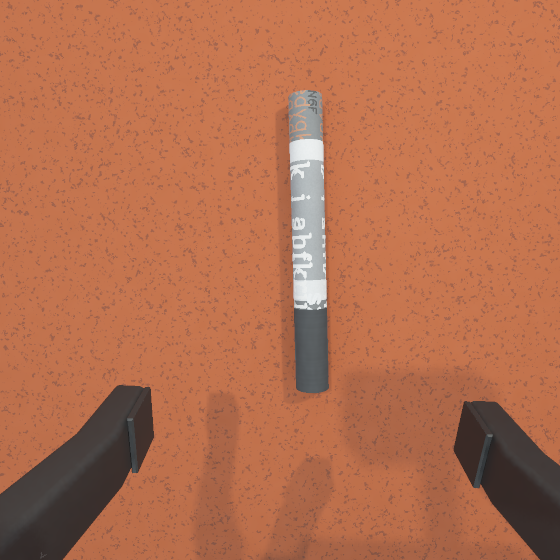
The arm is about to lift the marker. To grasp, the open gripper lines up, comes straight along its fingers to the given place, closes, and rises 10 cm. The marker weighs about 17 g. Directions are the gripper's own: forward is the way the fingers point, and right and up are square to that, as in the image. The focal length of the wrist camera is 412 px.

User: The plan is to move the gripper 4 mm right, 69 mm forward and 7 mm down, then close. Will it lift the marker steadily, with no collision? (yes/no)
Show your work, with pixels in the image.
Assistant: Open fingertips: (204, 335) and (408, 344)
Their height above the table: 8 mm
Way in: clear.
The fingers overlap it by 11 mm from their tips.
Width at the pads: 16 mm
Once gripped, the pads press on it head-on.
Weight: about 17 g
Center of mass: (308, 246)
The pads can hold that.
Answer: yes

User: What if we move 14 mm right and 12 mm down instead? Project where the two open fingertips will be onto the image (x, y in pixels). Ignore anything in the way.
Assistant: (195, 442) and (491, 456)
